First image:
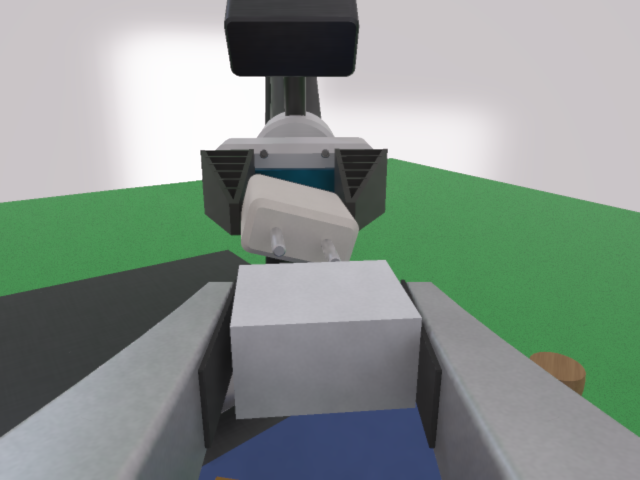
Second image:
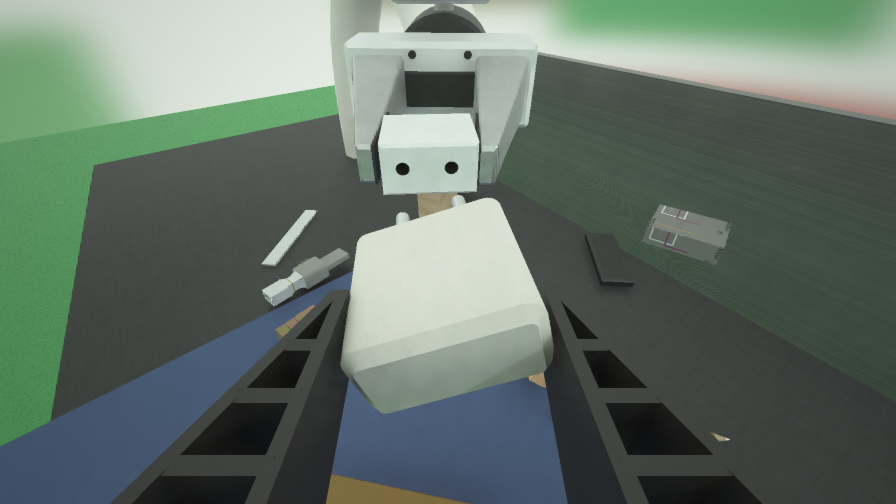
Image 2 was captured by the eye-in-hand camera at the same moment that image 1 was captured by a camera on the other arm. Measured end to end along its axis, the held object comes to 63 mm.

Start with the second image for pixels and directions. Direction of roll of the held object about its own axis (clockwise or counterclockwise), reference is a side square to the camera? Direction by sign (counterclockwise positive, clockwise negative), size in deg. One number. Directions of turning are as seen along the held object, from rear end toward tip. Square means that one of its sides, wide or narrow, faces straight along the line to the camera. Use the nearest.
11
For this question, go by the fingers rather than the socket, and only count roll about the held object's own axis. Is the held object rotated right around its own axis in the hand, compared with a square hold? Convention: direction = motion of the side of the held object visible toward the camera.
No
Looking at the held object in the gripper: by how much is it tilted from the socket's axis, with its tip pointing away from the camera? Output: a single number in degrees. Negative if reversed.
1
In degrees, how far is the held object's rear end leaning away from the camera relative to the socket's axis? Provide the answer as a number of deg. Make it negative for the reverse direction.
-1
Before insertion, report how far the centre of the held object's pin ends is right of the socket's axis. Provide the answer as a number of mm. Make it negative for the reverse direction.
0.3
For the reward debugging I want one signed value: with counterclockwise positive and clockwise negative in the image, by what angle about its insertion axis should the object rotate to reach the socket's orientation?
-16°
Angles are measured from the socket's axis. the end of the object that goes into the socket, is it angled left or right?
left
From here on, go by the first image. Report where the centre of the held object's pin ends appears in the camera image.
(307, 257)
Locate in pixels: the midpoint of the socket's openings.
(316, 294)
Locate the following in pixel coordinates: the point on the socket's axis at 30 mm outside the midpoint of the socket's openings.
(308, 256)
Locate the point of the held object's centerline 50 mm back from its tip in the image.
(293, 213)
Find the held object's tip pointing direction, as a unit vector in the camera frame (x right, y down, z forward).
[0.14, 0.33, -0.93]
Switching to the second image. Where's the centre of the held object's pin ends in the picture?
(430, 208)
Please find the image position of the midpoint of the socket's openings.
(427, 168)
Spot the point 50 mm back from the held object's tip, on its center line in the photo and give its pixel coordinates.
(446, 322)
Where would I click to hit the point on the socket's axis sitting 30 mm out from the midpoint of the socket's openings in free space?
(429, 208)
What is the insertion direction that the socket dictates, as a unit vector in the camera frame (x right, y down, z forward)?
[-0.06, -0.61, 0.79]
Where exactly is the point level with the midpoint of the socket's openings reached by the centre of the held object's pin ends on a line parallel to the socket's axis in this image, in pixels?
(427, 168)
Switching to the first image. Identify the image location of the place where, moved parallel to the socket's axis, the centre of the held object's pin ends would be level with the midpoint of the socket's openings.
(315, 295)
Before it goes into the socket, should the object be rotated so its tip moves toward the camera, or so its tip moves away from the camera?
It should be rotated so its tip moves toward the camera.
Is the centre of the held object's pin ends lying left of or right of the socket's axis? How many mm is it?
Left, 0.3 mm
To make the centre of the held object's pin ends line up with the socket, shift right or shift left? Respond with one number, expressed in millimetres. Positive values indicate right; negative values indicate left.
0.3
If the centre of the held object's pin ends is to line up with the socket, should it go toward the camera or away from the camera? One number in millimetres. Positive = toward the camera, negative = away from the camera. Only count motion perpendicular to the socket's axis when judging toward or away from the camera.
0.1
